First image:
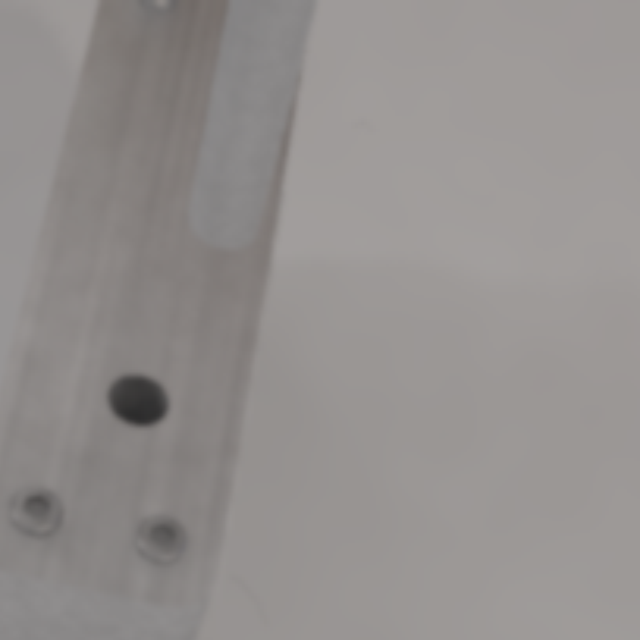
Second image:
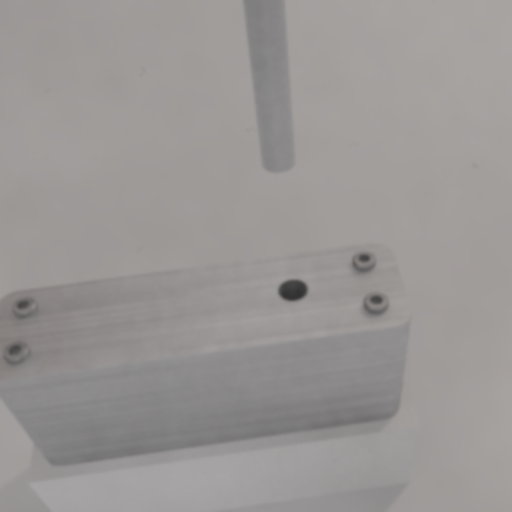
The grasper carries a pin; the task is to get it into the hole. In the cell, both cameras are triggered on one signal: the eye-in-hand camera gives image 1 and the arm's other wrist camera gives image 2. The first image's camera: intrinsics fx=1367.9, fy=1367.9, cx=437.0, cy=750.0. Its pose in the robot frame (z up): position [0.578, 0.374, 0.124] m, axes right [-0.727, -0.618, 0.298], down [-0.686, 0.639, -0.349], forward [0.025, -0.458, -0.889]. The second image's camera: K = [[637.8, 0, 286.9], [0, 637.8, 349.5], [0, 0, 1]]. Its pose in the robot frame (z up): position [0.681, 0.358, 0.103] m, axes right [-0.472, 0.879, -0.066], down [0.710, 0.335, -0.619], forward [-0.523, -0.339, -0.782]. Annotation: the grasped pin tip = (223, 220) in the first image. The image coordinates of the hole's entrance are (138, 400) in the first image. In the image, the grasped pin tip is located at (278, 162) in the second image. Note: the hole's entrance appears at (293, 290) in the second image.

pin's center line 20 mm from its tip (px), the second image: (265, 17)
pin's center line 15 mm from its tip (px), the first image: (263, 44)
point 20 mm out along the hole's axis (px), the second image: (284, 192)
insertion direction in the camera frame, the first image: [-0.30, 0.35, 0.89]
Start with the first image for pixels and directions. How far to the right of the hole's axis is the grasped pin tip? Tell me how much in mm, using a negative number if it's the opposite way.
3.4
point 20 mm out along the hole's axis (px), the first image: (168, 235)
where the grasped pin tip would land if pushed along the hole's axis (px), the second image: (288, 275)
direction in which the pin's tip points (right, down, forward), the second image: [0.07, 0.62, 0.78]
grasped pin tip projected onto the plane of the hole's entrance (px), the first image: (180, 408)
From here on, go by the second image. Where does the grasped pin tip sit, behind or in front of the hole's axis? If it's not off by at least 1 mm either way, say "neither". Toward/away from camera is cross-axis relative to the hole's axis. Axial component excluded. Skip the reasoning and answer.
behind
